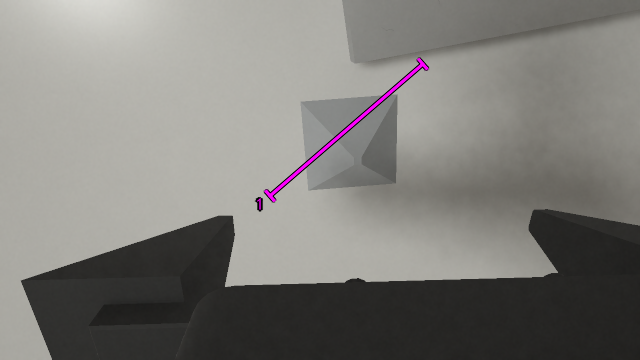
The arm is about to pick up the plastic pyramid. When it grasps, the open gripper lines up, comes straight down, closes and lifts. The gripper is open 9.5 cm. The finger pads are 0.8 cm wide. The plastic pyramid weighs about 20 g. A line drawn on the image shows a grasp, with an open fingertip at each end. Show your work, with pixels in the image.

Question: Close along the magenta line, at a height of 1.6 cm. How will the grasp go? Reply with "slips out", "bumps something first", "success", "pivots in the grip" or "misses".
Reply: Open fingertips: [270, 195] and [422, 64]
Way in: clear.
The fingers overlap it by 0.4 cm from their tips.
They meet a corner or a slope.
That's too steep for friction to hold.
Answer: slips out
